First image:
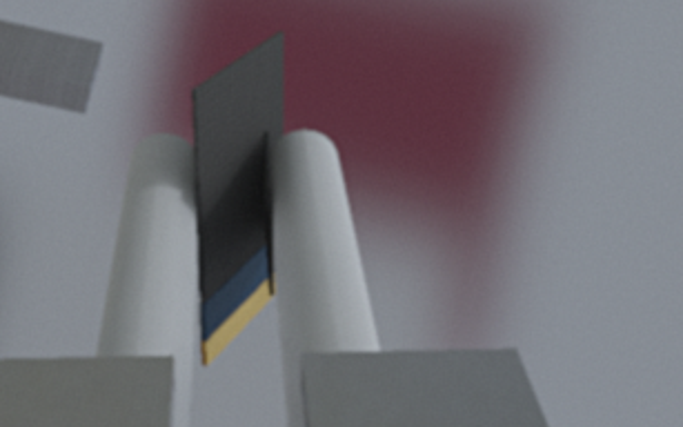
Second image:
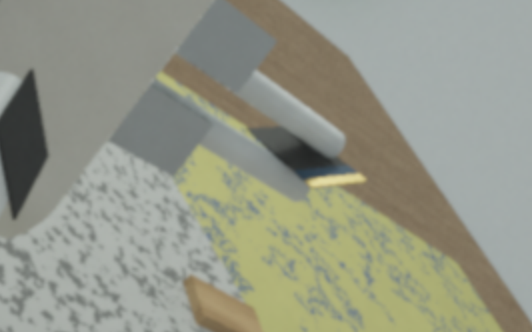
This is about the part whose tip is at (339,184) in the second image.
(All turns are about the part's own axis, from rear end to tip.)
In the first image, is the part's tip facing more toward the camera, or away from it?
Away

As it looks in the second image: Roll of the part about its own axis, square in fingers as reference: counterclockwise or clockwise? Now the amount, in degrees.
Counterclockwise, 30°

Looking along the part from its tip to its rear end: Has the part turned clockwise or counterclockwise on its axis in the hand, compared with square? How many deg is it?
Counterclockwise, 30°

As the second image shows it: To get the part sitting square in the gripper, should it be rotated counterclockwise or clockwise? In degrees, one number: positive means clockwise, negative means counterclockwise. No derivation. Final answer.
30
